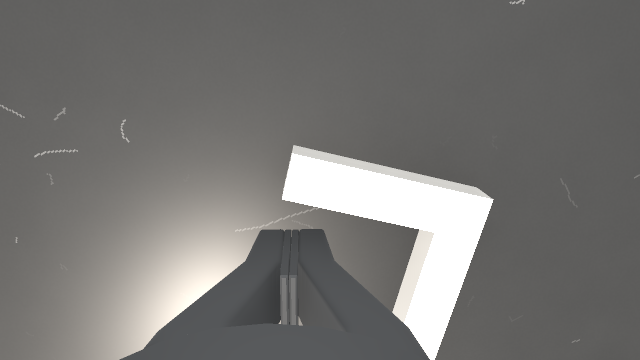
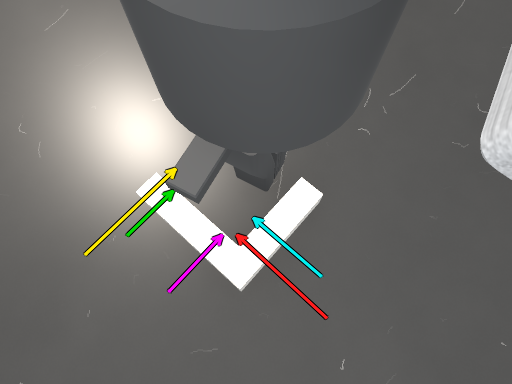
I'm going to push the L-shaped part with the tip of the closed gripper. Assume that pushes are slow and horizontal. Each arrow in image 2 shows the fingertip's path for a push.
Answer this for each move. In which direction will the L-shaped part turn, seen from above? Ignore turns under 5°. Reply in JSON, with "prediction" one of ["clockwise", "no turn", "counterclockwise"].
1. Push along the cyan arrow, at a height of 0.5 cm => {"prediction": "counterclockwise"}
